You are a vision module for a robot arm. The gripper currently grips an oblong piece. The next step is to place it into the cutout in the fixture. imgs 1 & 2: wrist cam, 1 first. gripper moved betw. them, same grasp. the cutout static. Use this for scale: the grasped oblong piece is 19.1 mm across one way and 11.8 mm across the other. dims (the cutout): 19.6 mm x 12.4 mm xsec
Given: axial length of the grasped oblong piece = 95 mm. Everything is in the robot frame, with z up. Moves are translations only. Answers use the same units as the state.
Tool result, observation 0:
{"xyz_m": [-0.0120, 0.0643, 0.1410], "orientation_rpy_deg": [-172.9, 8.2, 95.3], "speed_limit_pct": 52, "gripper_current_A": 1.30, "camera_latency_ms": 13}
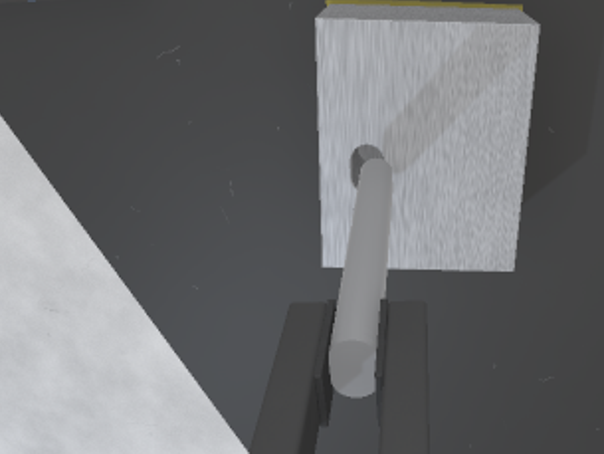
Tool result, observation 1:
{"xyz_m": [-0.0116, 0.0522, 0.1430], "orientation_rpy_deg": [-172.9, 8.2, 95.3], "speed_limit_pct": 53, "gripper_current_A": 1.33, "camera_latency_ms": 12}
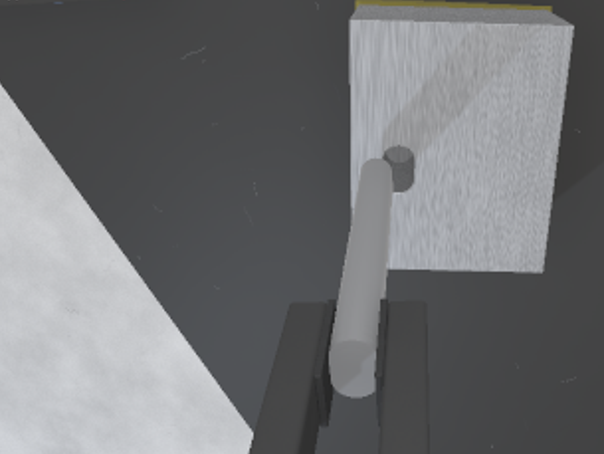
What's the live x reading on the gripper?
-0.0116
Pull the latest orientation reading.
[-172.9, 8.2, 95.3]
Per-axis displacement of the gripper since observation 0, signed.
[0.0004, -0.0121, 0.0020]
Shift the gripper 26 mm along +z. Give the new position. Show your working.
Now at [-0.0116, 0.0522, 0.1430]
Move by [0.0000, 0.0000, 0.0260]
x: -0.0116 + 0.0000 = -0.0116
y: 0.0522 + 0.0000 = 0.0522
z: 0.1430 + 0.0260 = 0.1690
So: [-0.0116, 0.0522, 0.1690]
